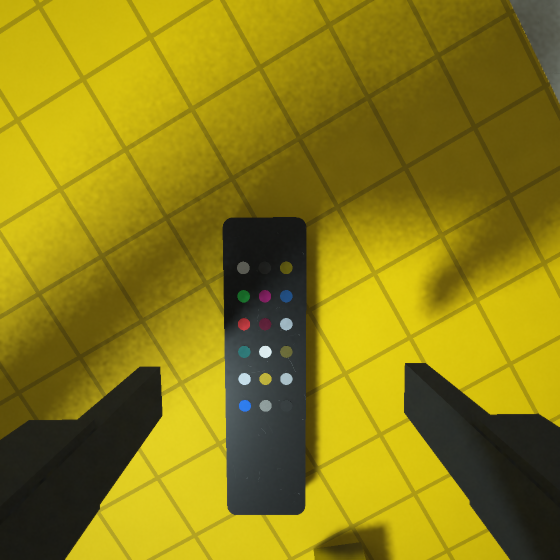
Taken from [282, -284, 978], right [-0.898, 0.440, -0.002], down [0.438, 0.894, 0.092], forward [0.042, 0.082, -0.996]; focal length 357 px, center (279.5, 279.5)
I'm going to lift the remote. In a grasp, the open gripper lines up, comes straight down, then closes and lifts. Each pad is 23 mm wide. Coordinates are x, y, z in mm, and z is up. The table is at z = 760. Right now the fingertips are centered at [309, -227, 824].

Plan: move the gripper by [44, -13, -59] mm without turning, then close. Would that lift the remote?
No

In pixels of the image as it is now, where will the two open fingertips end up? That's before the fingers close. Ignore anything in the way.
[120, 364] and [297, 362]

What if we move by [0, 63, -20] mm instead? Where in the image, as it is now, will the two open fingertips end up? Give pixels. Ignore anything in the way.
[231, 480] and [440, 478]
